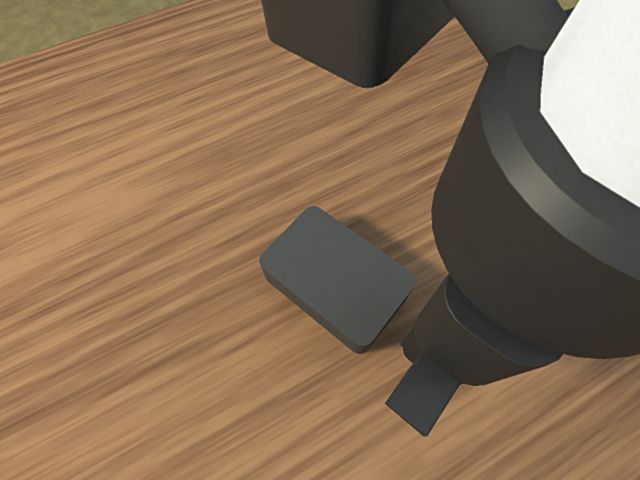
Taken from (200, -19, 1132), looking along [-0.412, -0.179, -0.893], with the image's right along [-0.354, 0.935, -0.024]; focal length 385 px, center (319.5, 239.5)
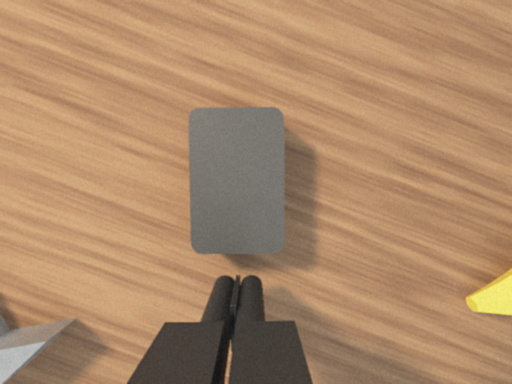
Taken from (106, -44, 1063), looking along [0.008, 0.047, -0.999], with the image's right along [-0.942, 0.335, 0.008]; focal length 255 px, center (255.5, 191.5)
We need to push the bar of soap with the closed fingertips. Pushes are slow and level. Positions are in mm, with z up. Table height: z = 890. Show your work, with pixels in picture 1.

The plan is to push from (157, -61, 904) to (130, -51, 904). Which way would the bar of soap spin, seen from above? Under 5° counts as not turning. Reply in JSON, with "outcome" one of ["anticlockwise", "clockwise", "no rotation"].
Center of mass: (335, 277)
Path: (288, 330) to (320, 294)
The line of the push goes through the center of mass.
That leaves almost no lever to turn it.
Answer: {"outcome": "no rotation"}
